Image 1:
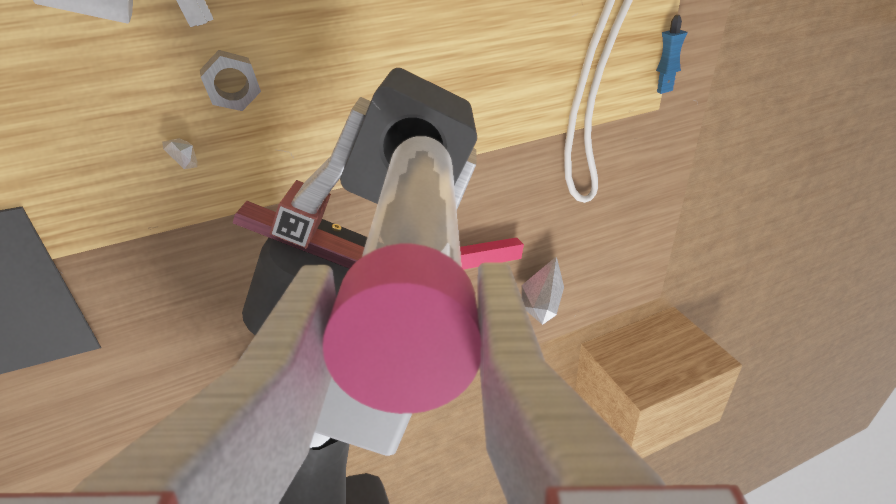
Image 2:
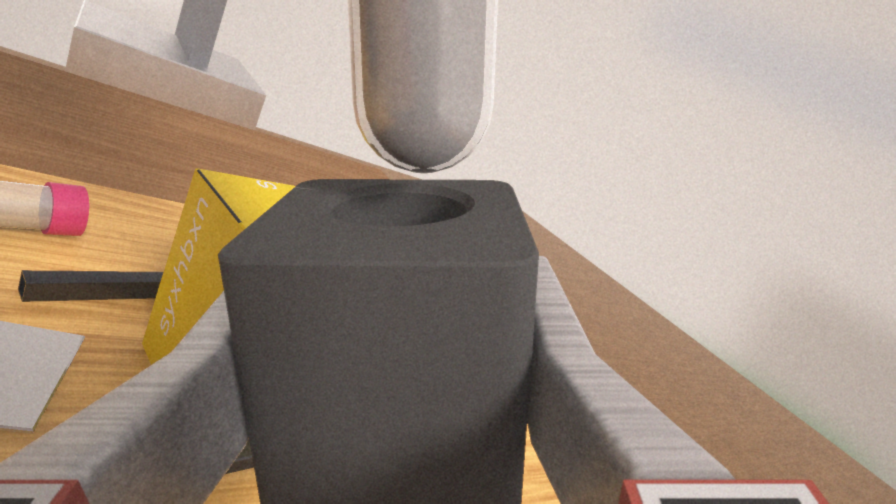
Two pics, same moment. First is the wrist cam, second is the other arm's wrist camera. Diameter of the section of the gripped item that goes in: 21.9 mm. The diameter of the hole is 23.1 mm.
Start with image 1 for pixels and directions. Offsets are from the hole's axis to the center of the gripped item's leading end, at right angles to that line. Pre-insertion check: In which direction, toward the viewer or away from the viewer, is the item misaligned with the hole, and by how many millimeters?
Away from the viewer, 1.8 mm
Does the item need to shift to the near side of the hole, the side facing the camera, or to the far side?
near
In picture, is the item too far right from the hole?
Yes
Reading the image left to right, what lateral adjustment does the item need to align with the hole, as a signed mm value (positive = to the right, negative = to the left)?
-4.1 mm
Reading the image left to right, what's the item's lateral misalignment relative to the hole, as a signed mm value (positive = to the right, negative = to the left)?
+4.1 mm
